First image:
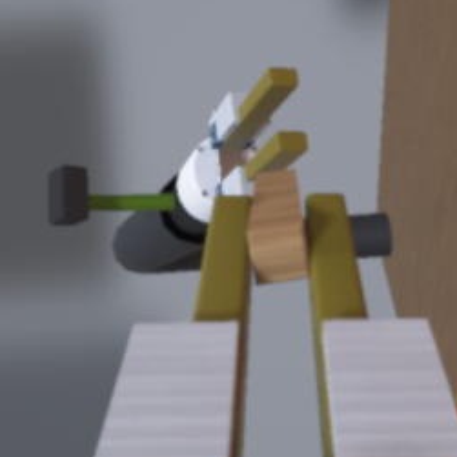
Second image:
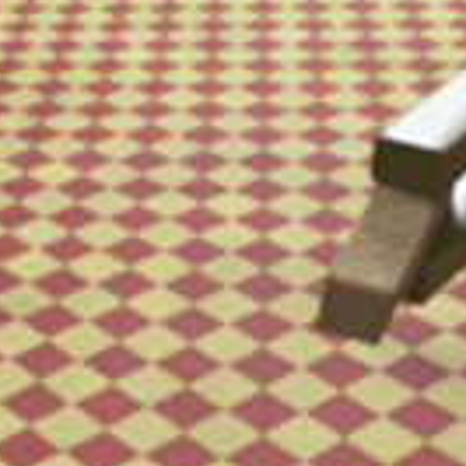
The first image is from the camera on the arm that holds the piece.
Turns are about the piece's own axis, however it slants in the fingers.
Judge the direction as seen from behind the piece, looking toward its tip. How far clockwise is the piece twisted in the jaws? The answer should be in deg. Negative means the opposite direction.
-8
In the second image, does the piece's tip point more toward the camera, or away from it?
Toward
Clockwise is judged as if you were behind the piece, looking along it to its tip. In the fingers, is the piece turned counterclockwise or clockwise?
Counterclockwise
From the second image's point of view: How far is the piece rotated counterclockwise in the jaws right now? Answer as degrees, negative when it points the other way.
-8
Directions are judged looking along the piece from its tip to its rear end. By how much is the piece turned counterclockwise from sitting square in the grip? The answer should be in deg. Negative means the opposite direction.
-8
